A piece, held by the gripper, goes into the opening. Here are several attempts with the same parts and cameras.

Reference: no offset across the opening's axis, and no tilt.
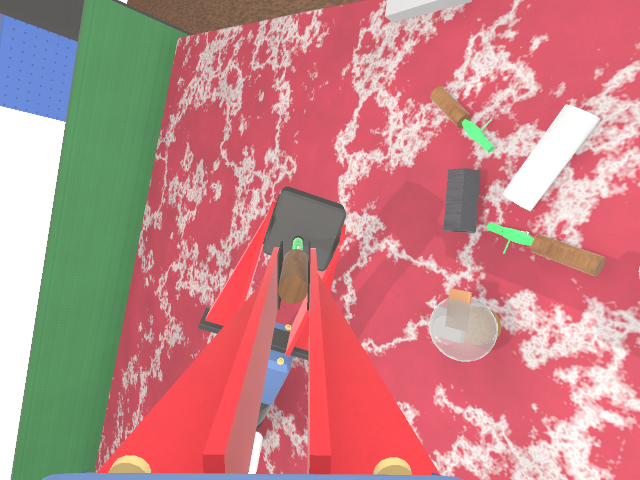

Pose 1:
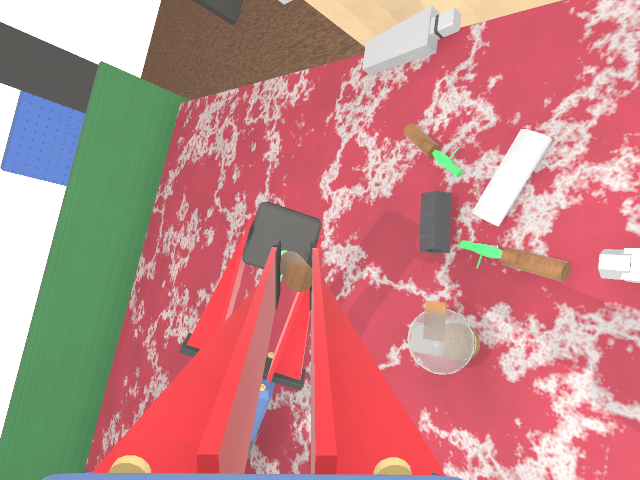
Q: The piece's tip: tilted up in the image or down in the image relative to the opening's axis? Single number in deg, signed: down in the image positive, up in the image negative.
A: +0.8

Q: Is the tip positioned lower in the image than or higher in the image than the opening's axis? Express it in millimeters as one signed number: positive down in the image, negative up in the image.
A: +1

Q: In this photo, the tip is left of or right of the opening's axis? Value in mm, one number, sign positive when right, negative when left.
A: +5
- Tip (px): [284, 254]
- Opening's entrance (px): [276, 250]
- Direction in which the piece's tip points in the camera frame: [-0.18, -0.10, 0.98]

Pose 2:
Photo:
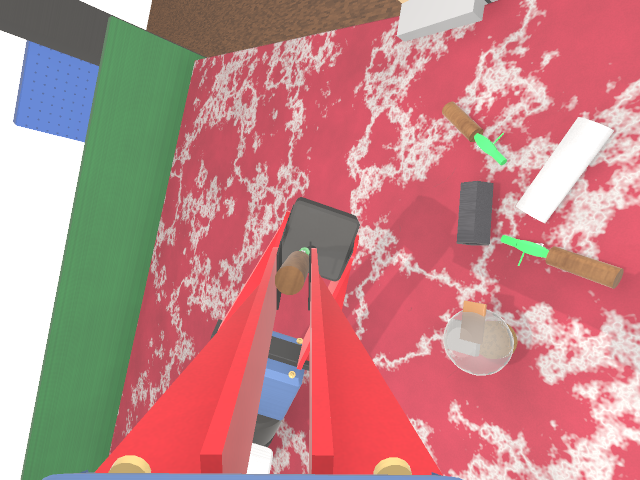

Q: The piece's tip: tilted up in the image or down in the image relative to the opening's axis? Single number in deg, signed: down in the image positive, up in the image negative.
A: +5.2

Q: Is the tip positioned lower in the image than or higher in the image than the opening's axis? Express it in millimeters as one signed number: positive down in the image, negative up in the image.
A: 0

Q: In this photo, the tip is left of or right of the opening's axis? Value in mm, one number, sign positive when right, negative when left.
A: -3
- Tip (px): [304, 251]
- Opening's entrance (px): [311, 250]
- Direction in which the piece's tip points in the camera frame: [0.05, -0.14, 0.99]

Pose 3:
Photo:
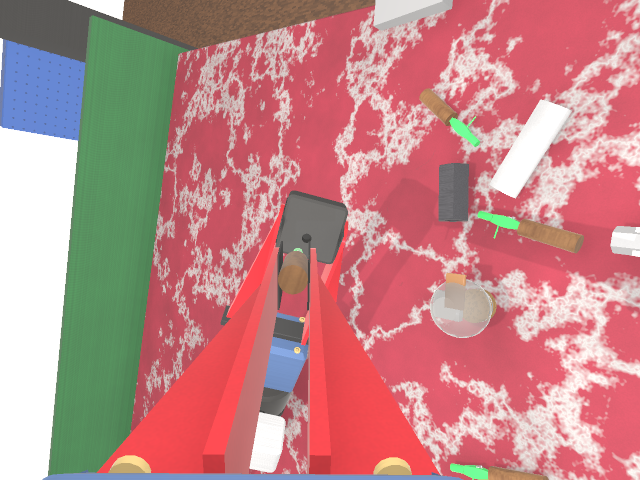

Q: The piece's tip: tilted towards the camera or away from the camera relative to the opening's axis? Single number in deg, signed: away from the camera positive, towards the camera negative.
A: +8.7

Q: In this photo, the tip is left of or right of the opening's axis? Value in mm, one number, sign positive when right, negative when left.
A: -4
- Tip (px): [297, 252]
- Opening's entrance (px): [306, 238]
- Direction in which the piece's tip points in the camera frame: [-0.03, -0.13, 0.99]
